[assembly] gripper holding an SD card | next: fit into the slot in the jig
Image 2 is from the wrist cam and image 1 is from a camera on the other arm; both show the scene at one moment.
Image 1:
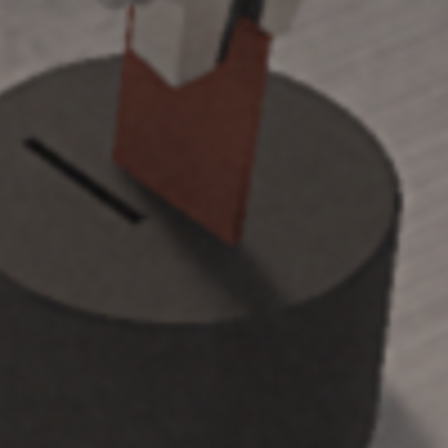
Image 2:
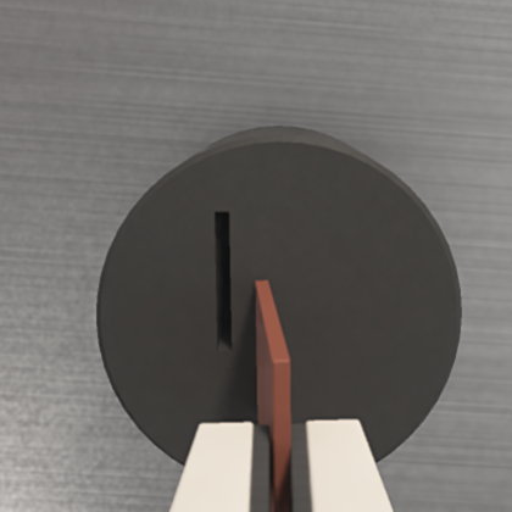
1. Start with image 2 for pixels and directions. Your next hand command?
Swing the SD card's rear end 5 degrees left, pivoting on its leading end. Move the SD card 8 mm left and 11 mm toward the camera. Then push it straight in.
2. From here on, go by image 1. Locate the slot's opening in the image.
(82, 179)
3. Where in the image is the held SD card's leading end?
(175, 200)
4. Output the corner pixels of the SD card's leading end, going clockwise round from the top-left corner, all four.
(111, 162), (122, 157), (242, 240), (230, 245)
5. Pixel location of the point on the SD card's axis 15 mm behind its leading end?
(187, 107)
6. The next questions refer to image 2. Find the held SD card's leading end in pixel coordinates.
(262, 348)
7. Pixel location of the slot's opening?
(223, 281)
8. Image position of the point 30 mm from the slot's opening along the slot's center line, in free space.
(201, 356)
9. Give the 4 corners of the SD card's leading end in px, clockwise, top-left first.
(255, 280), (267, 280), (269, 414), (257, 415)
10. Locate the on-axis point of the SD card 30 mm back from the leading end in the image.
(280, 447)
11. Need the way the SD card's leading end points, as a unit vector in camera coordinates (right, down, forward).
[-0.12, -0.07, 0.99]
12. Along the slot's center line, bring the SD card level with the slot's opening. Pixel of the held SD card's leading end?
(262, 347)
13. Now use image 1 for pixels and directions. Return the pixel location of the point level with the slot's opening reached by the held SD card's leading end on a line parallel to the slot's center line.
(175, 201)
